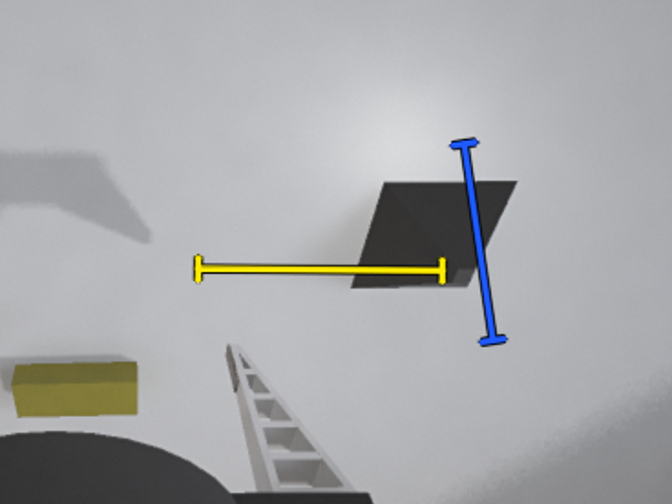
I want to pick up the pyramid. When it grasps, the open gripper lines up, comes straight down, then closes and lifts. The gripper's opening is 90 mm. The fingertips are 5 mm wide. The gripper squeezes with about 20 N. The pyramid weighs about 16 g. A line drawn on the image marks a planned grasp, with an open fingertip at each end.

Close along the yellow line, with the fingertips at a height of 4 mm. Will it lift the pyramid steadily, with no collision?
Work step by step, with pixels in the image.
Open fingertips: (198, 268) and (442, 270)
Way in: a finger hits the pyramid at (463, 283).
Answer: No
